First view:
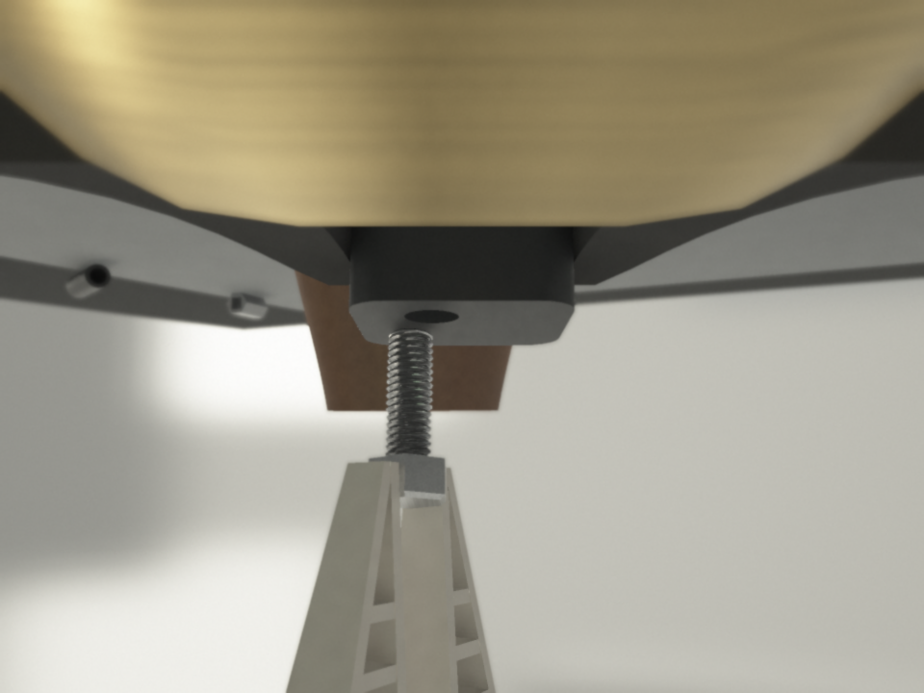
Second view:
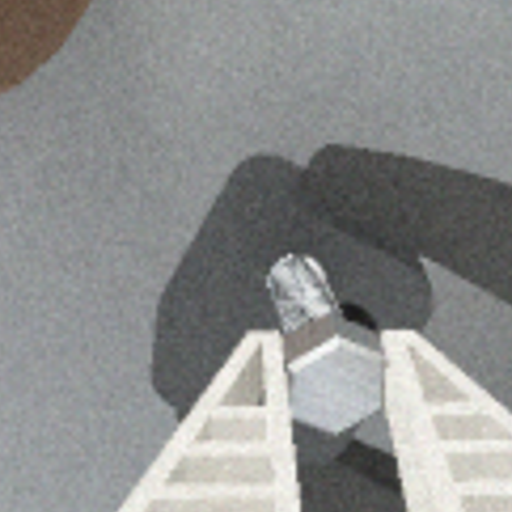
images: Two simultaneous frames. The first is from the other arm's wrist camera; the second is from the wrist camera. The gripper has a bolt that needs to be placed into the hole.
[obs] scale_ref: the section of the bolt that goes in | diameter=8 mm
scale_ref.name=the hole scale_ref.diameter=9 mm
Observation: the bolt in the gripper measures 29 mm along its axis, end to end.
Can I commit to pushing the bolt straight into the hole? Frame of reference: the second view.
Not yet. Swing the bolt's tail end 6° to the left and 5° nearer to the camera, pivoting on its tip. Move the bolt 5.9 mm to the right and 10.0 mm further from the camera. Then push it straight in.
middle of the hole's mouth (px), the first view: [431, 316]
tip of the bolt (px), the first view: [410, 335]
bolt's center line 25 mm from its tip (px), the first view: [407, 476]
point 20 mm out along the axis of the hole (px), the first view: [430, 439]
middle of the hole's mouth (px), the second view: [346, 331]
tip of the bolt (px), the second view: [295, 277]
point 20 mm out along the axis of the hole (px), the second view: [360, 399]
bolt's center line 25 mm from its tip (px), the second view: [330, 371]
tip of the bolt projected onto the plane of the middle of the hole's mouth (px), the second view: [295, 275]
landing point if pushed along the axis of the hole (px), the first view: [410, 331]
